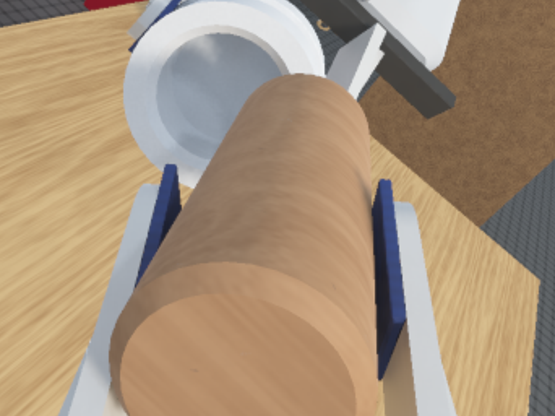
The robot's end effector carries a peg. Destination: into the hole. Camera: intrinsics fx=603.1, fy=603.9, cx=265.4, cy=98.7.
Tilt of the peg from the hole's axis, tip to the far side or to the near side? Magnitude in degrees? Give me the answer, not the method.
5 degrees to the near side
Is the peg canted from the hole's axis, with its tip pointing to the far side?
No
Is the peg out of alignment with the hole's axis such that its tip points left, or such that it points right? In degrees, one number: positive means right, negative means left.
2
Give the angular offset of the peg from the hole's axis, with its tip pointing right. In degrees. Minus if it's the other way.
2
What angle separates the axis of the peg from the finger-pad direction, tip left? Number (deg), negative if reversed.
-6
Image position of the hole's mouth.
(219, 101)
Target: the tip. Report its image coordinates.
(302, 134)
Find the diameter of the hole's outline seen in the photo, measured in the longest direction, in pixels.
134
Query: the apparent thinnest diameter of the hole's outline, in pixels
128
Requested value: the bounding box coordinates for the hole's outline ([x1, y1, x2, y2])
[154, 34, 286, 164]
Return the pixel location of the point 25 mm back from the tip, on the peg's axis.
(288, 188)
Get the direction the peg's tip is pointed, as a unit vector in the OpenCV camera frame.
[0.15, -0.30, 0.94]
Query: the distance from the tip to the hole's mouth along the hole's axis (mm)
8.2
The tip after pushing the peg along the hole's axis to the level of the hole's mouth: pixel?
(303, 123)
